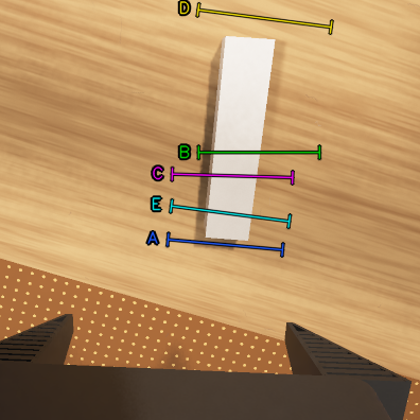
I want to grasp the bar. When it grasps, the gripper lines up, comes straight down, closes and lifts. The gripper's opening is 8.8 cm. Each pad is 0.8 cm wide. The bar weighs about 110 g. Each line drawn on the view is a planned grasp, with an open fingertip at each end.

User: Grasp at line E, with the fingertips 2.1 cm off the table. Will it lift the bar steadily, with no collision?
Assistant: Yes.
